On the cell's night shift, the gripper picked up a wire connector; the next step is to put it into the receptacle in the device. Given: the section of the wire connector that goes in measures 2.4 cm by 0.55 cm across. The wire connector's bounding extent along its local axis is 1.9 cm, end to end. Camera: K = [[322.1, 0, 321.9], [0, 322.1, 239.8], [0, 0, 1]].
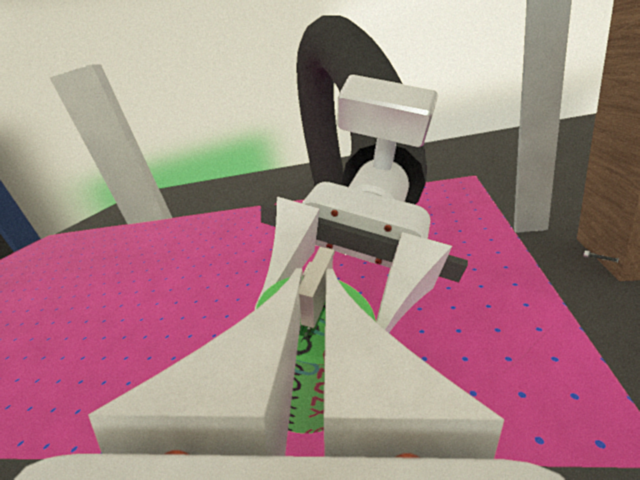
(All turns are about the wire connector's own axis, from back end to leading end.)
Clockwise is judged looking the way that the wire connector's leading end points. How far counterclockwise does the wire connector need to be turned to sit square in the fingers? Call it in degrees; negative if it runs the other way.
18
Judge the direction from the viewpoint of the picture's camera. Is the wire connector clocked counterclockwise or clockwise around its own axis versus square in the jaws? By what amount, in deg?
18° clockwise
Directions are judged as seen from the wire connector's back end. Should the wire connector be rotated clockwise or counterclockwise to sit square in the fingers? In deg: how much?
18° counterclockwise
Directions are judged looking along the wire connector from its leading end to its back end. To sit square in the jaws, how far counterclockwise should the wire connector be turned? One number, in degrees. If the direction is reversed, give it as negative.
-18
